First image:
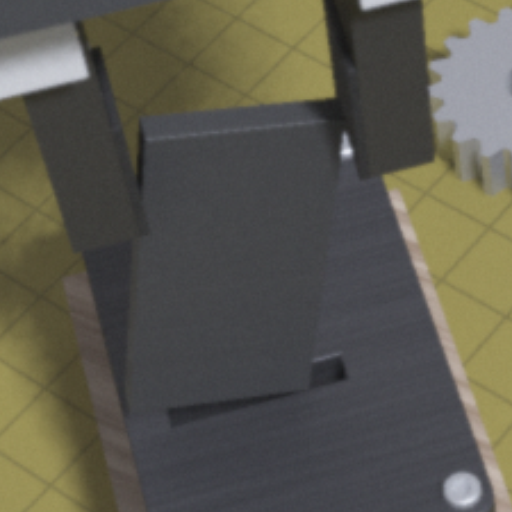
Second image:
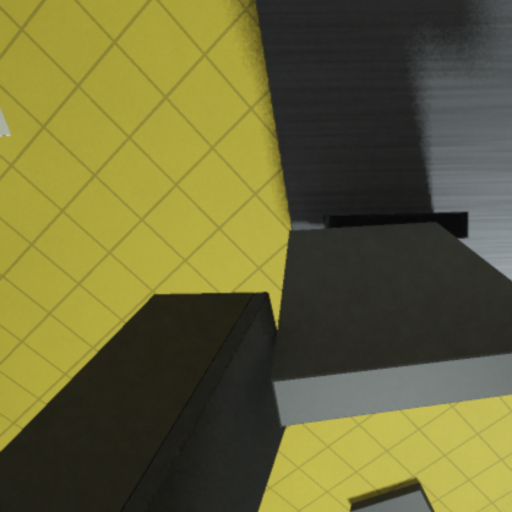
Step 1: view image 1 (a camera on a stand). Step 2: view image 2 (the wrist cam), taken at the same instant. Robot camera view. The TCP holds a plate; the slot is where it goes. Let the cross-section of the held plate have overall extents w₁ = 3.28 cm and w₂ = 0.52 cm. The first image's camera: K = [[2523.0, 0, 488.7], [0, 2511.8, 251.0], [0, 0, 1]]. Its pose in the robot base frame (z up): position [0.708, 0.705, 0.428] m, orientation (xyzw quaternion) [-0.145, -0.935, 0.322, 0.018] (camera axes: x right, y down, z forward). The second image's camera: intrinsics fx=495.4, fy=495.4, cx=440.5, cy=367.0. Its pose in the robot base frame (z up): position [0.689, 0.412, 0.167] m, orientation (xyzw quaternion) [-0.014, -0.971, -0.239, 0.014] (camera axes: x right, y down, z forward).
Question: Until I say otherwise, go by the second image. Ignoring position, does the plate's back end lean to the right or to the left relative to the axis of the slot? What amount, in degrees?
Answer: Right, 12°
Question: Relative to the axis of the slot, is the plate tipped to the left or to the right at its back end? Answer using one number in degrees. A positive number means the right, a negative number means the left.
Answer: 12
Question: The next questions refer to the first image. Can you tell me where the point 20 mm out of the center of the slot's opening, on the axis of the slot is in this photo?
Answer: [241, 326]
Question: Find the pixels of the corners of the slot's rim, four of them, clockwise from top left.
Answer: [164, 401], [340, 353], [347, 378], [170, 426]
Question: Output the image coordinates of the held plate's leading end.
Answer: [217, 390]
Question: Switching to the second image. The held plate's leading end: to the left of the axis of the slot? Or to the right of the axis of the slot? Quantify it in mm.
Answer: Left, 6.8 mm
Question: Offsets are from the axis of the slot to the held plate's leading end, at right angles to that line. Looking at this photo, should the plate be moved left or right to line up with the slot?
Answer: It should be moved right.
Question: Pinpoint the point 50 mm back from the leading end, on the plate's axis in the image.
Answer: [405, 312]
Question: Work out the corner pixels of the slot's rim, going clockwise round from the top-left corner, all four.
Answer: [323, 216], [467, 212], [467, 237], [326, 241]
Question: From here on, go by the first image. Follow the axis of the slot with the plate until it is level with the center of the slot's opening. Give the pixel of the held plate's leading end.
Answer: [221, 405]
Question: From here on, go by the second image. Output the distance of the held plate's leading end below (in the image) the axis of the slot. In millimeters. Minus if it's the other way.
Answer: 1.4
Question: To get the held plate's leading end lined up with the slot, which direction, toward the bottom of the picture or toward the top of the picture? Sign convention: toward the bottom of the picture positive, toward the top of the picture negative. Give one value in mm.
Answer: -1.4
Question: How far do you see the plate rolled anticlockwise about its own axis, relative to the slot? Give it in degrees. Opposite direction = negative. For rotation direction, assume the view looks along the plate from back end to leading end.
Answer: -1
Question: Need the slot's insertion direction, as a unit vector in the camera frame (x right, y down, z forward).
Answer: [-0.03, -0.46, 0.89]
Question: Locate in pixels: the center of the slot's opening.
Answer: [396, 226]
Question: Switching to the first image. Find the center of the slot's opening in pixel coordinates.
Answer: [256, 390]
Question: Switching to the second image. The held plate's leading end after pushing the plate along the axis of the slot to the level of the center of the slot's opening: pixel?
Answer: [367, 233]
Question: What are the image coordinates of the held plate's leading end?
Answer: [365, 237]
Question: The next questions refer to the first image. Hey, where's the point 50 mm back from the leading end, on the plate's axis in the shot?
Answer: [235, 205]
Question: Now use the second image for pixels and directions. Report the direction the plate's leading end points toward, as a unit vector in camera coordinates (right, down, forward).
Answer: [-0.24, -0.43, 0.87]
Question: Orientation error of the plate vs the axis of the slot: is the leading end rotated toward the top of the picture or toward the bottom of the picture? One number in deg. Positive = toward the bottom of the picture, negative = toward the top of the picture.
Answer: 1
